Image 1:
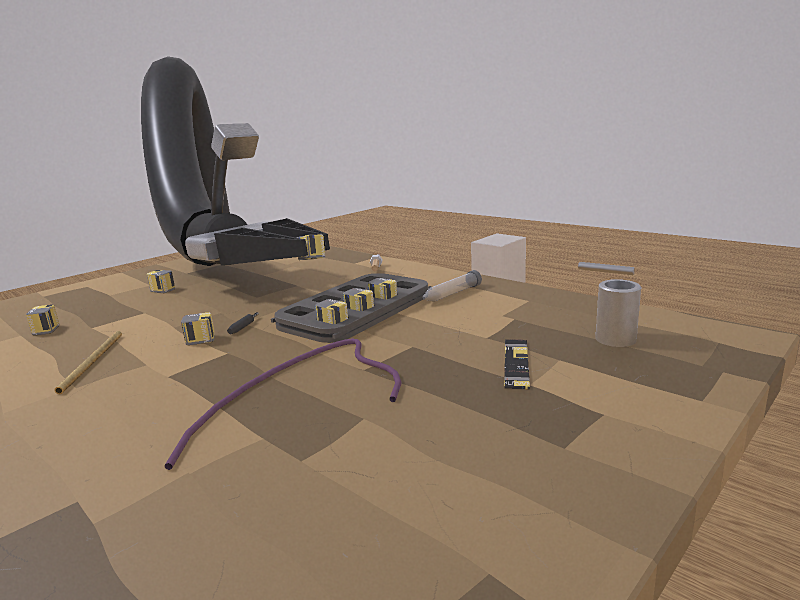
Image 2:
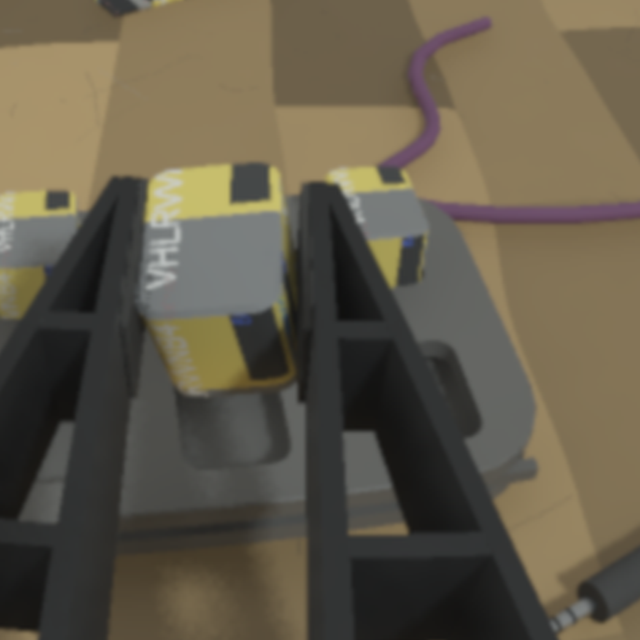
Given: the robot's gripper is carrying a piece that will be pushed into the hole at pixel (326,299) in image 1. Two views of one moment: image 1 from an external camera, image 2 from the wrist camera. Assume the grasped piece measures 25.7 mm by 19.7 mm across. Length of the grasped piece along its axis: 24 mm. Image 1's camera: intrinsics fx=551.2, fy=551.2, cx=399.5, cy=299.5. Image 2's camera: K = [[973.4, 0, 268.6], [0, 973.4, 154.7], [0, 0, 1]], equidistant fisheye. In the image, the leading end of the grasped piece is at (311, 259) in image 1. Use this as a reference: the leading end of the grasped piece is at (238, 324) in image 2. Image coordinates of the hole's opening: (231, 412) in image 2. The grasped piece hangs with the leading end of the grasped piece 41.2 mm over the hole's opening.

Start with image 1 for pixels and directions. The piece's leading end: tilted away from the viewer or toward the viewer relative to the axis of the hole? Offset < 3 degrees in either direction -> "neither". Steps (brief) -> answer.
If it were straight, the piece would be seen about 76° from end-on
It's seen about 92° from end-on
Its rear end leans 92 - 76 = 16° away from the viewer, so its leading end points toward the viewer
=> toward
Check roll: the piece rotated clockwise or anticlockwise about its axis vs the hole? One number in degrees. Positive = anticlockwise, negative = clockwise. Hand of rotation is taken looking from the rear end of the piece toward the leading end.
-9
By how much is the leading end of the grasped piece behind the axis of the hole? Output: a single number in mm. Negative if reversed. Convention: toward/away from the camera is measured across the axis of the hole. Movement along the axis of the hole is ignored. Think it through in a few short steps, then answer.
Image 1: leading end at (311, 259), hole at (326, 299)
Image 2: leading end at (238, 324), hole at (231, 412)
Let g be the gap along the axis, d the offset away from image 1's camera, and s the offset to the right in image 1
s ≈ -10.4 mm
In image 1 it looks 42.8 mm out along the axis: 0.95 g + 0.31 d = 42.8
In image 2 it looks 13.7 mm out along the axis: 0.63 g - 0.62 d + 0.47 s = 13.7
Solving: g = 41.2 mm, d = 11.9 mm
=> 11.9
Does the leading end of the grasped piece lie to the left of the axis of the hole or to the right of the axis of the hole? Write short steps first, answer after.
Leading end at (311, 259), hole at (326, 299)
Gap along the axis ≈ 41.2 mm
Pushed straight in, it lands at (316, 296)
Its miss has a component of 10.1 px to the left
Scale that way ≈ 0.97 px/mm
Offset = 10.1 / 0.97 = 10.4 mm
=> left
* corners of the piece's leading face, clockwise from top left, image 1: (297, 260), (311, 258), (325, 257), (312, 259)
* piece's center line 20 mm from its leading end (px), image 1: (309, 239)
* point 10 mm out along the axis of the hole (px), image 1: (325, 290)
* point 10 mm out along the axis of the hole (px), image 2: (230, 379)
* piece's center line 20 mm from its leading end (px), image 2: (213, 249)
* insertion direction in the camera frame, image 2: [-0.02, 0.81, 0.58]
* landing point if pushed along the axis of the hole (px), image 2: (237, 477)
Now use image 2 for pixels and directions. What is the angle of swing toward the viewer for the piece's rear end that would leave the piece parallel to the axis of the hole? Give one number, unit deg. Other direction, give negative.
-13
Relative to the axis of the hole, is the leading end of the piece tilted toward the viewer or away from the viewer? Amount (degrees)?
away, 13 degrees
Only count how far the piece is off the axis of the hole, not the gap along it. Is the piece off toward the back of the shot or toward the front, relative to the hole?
Toward the front
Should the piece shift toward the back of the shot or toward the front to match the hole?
Toward the back
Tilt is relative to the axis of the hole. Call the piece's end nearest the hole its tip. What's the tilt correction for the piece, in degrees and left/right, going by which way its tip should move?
10° left
